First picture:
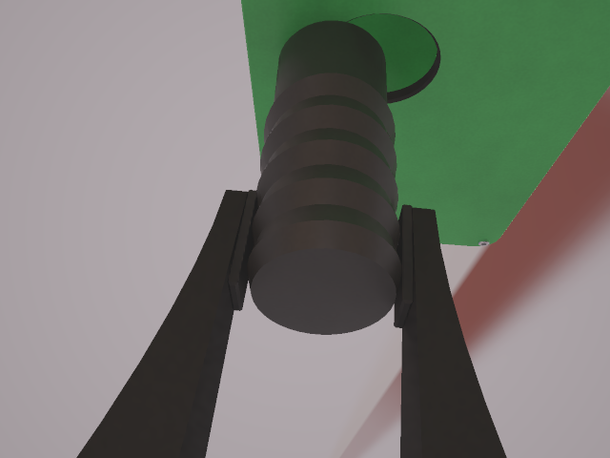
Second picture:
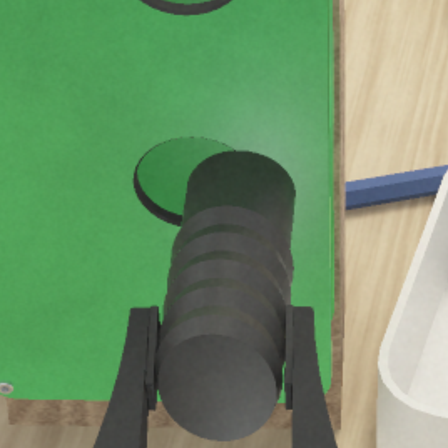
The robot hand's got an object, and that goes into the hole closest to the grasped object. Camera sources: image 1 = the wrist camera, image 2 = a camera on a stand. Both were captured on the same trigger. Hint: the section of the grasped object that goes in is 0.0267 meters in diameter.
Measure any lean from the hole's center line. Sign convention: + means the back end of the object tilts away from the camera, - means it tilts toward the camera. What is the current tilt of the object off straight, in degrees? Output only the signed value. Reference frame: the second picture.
+4.1

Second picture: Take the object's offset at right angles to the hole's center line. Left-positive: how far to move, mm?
11.6 mm
